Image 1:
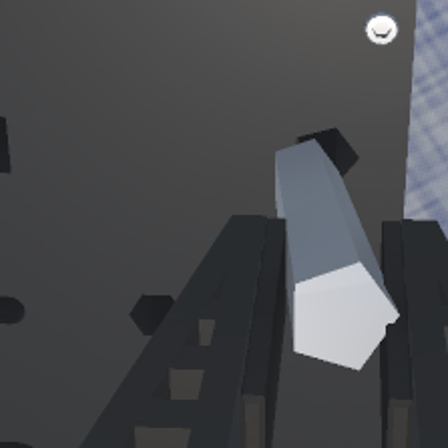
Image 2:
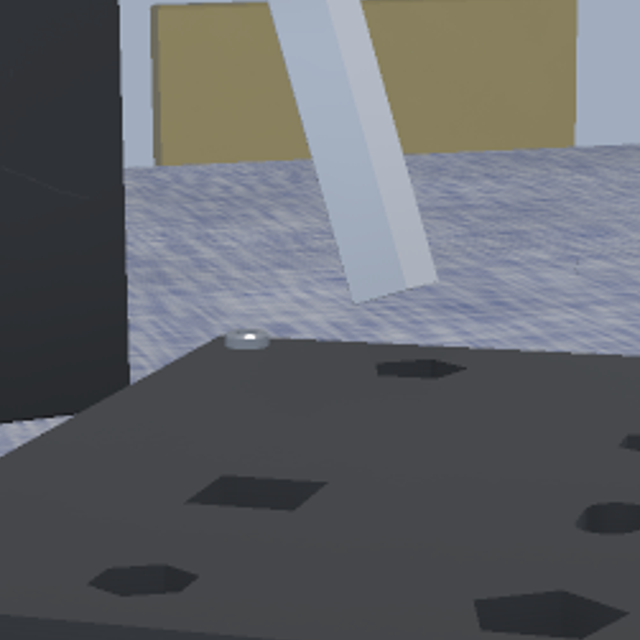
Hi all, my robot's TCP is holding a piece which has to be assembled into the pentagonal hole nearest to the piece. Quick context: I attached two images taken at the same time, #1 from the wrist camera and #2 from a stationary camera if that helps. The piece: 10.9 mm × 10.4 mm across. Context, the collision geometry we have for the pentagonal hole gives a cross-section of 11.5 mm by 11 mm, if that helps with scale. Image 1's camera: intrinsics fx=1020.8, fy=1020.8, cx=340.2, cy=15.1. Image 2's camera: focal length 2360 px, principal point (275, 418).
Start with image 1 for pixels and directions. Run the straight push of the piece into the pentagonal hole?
No. Swing the piece's back end 5° to the left and 18° away from the viewer, pivoting on its leading end. Shift the piece 3 mm to the right and 2 mm away from the viewer. Then push it straight in.
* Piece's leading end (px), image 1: (303, 172)
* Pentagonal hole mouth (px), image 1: (324, 156)
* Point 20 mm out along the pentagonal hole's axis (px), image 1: (320, 221)
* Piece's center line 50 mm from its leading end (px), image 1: (329, 269)
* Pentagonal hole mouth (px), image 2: (417, 368)
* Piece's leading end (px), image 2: (391, 294)
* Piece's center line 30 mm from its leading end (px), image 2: (322, 47)
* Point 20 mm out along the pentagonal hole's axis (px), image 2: (417, 201)
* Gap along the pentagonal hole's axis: 9 mm
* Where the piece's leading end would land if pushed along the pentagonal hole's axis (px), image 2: (391, 373)
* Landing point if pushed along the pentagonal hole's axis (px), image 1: (306, 143)
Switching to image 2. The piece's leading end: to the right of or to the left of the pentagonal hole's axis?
Left
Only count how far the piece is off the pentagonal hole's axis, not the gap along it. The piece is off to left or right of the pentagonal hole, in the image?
Left
